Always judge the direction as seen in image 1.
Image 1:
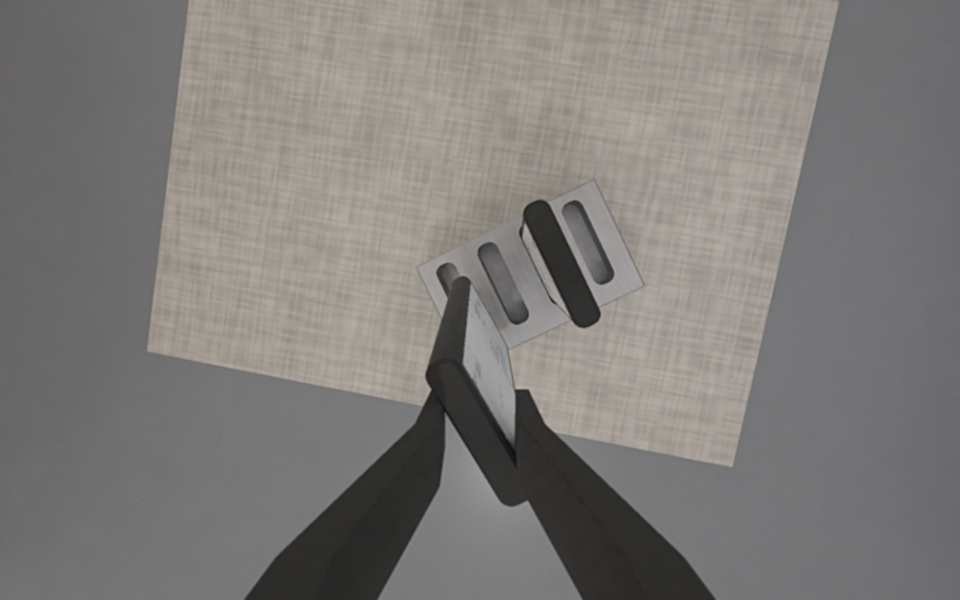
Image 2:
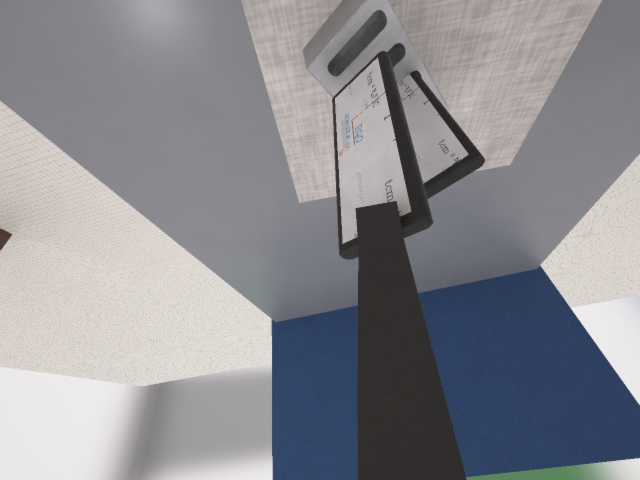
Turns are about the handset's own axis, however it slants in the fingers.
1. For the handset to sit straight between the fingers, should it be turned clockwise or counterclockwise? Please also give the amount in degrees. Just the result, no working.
clockwise, 29.0°

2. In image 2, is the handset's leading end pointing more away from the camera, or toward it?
away

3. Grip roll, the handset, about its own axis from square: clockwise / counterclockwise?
counterclockwise
